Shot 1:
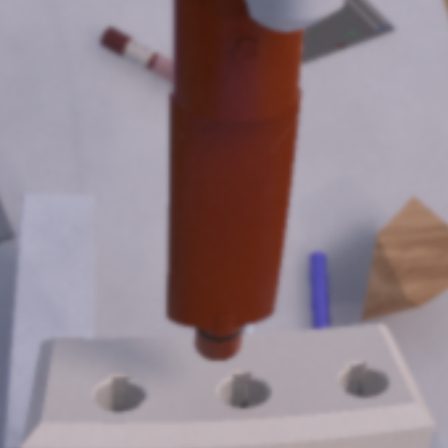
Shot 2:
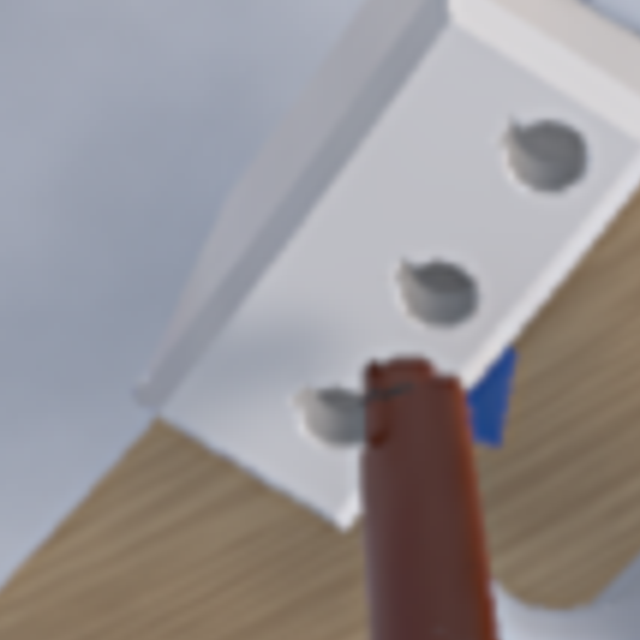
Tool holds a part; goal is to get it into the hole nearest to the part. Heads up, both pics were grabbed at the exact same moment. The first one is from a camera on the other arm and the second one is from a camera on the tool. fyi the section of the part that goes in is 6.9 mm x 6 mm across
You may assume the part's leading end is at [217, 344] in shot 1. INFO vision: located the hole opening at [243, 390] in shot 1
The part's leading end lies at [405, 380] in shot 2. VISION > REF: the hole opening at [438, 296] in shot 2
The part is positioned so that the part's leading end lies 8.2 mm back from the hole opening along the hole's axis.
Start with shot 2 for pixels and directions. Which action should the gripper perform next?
Tilt the part's tail end 12° to the left and 6° toward the viewer, pivoting on its tip. Move the part 1.2 mm to the right and 3.7 mm toward the viewer. Then guide it straight in.
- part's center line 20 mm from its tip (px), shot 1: [227, 227]
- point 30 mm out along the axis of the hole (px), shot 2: [393, 502]
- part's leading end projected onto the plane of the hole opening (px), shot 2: [416, 329]
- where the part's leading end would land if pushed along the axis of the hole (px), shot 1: [214, 394]

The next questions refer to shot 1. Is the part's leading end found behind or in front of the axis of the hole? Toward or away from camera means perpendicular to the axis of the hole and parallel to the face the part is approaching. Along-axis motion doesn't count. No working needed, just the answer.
in front

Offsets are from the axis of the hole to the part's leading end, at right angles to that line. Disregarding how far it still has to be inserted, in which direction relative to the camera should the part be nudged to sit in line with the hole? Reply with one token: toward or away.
away
